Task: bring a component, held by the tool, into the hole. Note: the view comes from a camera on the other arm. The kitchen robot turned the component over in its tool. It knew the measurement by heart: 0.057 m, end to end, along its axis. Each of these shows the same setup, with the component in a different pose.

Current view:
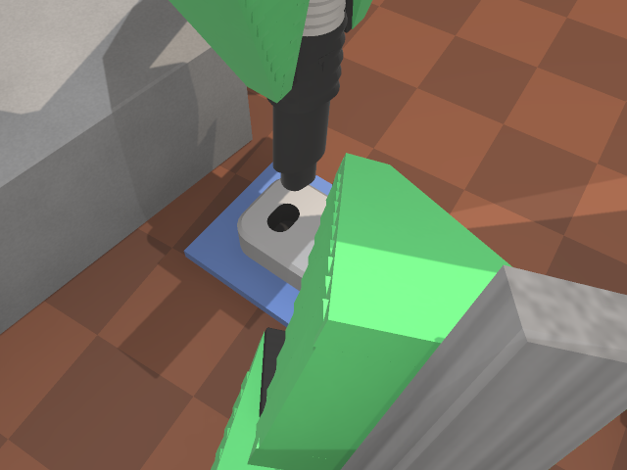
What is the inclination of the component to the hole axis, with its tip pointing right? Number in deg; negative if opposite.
-2.8

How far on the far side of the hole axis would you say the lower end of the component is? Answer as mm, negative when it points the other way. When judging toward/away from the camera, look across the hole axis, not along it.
0.3

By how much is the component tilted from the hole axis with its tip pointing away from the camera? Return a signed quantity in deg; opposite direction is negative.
-3.2

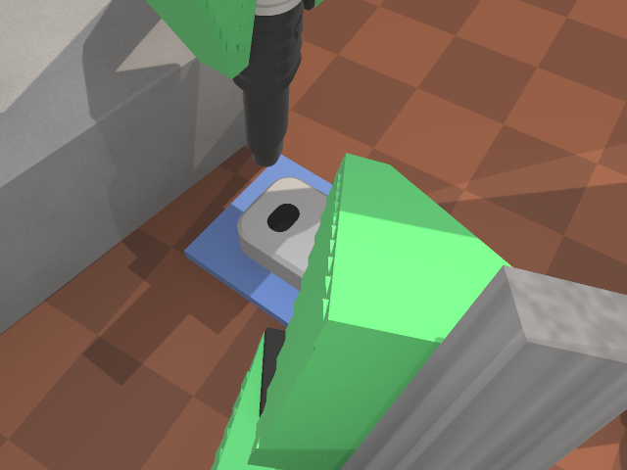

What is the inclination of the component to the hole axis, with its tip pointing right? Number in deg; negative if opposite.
-2.5

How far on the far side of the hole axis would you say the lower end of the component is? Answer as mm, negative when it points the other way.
2.3

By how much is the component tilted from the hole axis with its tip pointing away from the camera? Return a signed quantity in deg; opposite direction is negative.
3.6

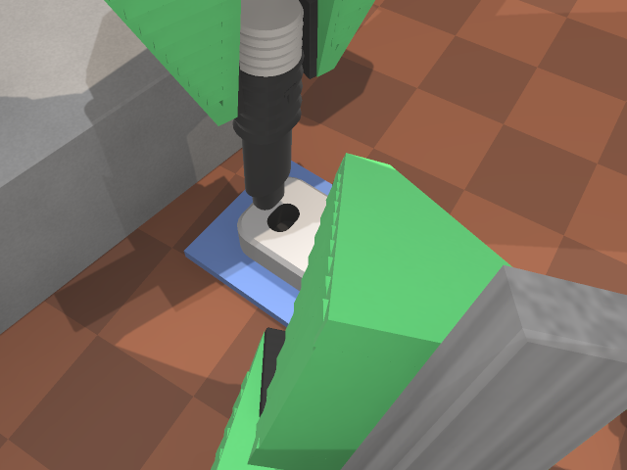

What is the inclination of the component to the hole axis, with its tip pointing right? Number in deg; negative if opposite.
-2.6

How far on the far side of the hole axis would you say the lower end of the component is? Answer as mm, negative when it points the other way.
1.4

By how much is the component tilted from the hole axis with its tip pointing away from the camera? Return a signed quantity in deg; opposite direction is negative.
-1.2

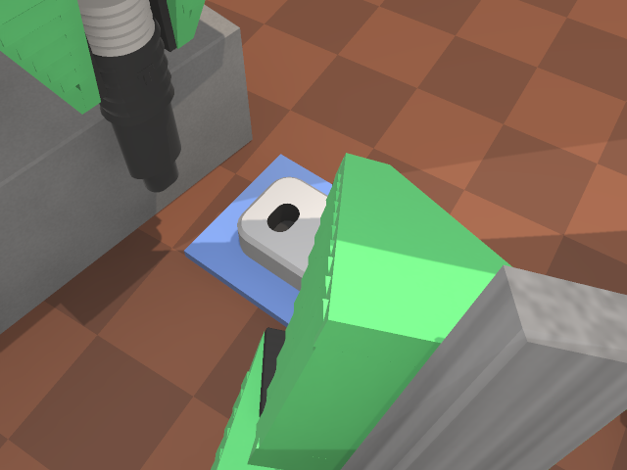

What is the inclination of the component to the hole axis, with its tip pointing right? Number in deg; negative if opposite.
-0.9

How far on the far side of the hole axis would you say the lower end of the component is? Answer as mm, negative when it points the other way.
9.4

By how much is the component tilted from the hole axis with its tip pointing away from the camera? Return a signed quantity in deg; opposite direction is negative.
1.3

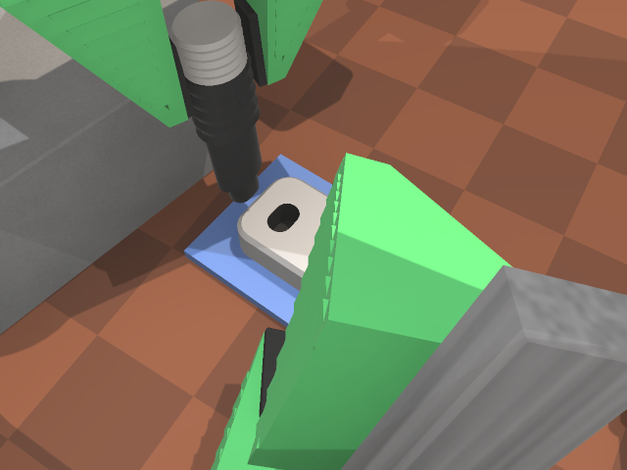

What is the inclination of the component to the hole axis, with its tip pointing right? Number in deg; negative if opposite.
2.9

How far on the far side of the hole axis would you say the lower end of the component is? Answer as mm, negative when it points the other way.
9.9

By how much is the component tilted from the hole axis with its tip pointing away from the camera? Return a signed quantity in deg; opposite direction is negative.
0.8

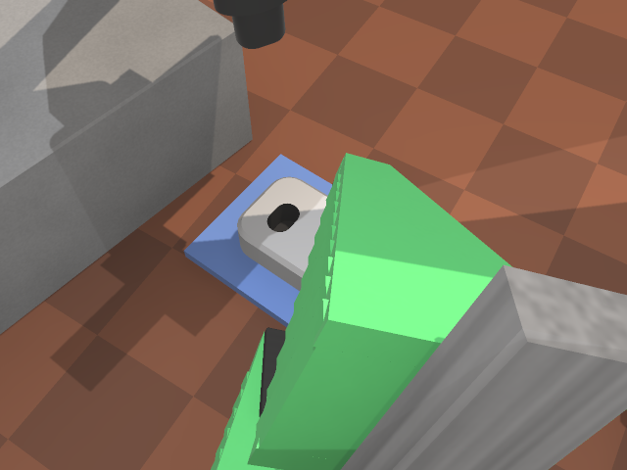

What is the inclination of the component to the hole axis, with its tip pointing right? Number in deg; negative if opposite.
2.3

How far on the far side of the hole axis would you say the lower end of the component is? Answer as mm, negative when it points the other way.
-1.3

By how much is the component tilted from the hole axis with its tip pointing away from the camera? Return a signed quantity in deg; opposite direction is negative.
1.4

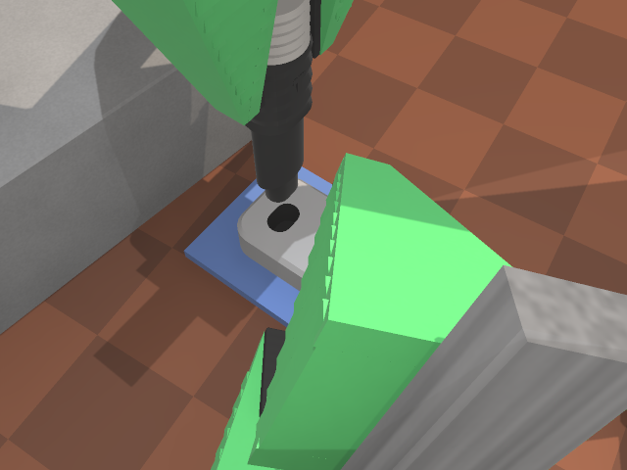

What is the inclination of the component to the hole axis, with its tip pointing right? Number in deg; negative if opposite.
0.0

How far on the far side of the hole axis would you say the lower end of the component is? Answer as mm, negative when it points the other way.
0.0

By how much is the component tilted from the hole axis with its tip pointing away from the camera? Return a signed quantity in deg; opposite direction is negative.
0.0

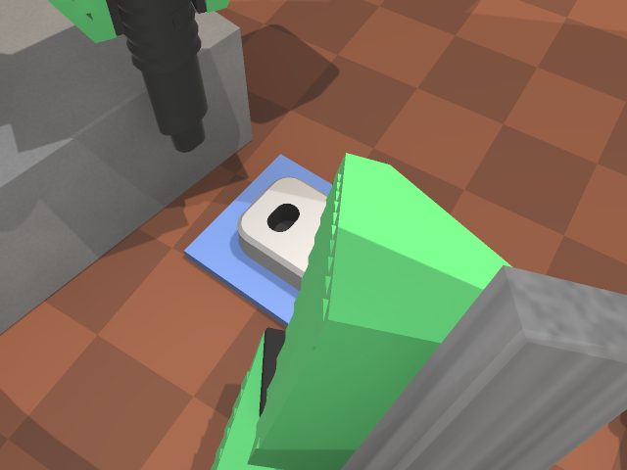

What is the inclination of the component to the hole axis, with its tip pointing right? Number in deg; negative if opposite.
0.8

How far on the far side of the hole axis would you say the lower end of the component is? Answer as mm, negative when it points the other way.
18.4

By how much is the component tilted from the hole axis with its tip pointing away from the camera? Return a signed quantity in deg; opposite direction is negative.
-3.0
